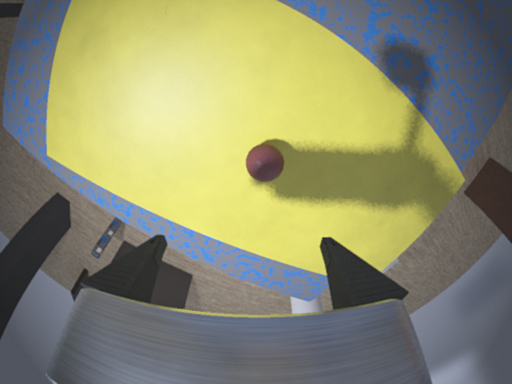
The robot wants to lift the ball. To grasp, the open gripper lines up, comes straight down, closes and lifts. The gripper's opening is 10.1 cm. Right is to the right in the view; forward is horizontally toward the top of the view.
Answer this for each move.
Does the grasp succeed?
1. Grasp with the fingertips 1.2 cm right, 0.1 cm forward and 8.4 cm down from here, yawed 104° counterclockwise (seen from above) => Yes.
